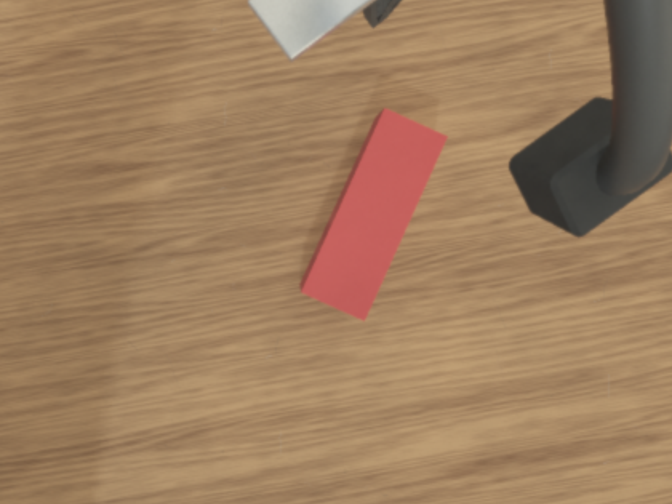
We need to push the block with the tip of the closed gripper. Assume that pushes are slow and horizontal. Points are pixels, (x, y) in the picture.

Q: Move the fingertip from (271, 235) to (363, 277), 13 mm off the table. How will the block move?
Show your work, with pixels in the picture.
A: In the picture, it goes mostly right.
The center of mass is at (370, 213).
The push's line passes below the center of mass.
Pushing right, below the center of mass, turns it counterclockwise.
Answer: It slides, and turns counterclockwise by about 30° (seen from above).
